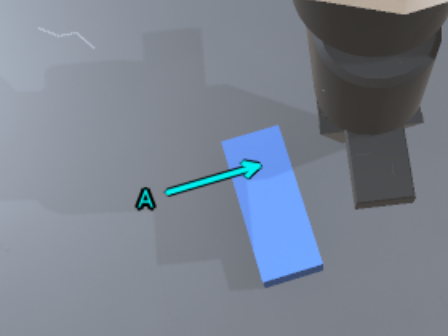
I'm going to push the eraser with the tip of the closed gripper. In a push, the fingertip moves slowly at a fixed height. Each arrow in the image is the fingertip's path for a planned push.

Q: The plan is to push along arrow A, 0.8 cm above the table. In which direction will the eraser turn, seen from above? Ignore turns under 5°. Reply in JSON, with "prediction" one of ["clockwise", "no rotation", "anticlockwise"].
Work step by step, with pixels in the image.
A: The push goes from (168, 192) to (257, 165).
In the image, it goes mostly right.
The center of mass is at (271, 206).
The push's line passes above the center of mass.
Pushing right, above the center of mass, turns it clockwise.
Answer: {"prediction": "clockwise"}
